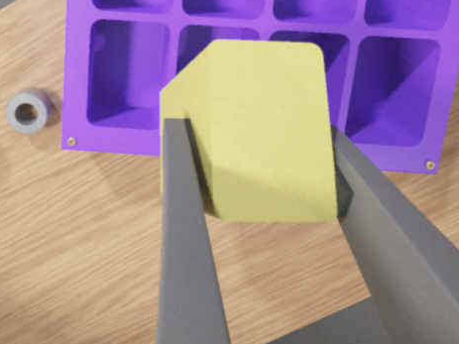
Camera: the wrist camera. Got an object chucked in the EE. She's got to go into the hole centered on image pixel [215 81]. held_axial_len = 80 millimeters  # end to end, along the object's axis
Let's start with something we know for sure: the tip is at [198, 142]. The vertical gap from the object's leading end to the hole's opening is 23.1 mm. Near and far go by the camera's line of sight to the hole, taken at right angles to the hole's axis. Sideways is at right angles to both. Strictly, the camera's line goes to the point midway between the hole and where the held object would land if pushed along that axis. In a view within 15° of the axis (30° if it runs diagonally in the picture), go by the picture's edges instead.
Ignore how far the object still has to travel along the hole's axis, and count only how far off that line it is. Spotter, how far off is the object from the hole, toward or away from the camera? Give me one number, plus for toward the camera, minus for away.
-15.4 mm

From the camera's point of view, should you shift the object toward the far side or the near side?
The near side

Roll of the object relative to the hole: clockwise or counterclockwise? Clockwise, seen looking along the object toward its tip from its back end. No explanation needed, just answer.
Counterclockwise

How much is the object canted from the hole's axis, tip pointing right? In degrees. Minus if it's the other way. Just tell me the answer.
-18

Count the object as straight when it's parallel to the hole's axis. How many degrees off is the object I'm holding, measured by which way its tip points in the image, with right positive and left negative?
-18°

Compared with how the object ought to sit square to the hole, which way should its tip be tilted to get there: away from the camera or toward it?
Toward it

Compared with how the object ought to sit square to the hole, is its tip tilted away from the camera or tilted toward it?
Away from the camera

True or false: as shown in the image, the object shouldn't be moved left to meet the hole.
True
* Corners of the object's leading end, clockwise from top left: [159, 86], [233, 89], [238, 201], [160, 200]
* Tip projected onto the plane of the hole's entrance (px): [191, 125]
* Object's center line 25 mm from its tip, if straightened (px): [207, 166]
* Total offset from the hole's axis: 25.7 mm
